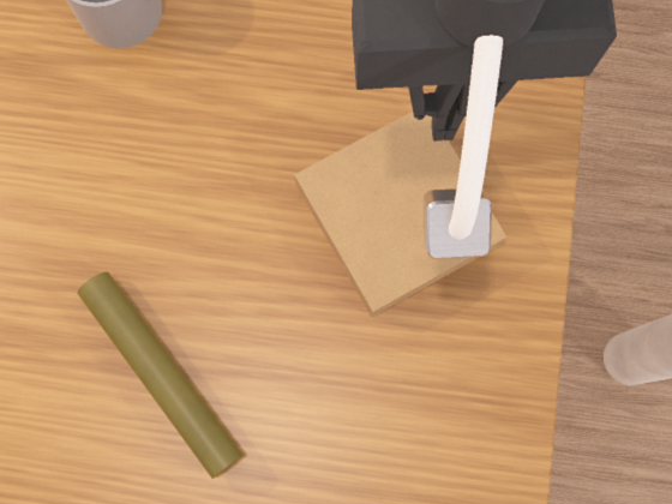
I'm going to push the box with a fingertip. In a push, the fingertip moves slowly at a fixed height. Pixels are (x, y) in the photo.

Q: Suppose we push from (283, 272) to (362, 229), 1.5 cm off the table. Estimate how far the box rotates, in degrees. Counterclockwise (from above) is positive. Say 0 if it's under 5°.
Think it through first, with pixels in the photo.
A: In the photo, it goes mostly right.
The center of mass is at (398, 210).
The push's line passes through the center of mass.
Pushing right, through the center of mass, slides it with almost no turn.
Answer: 0
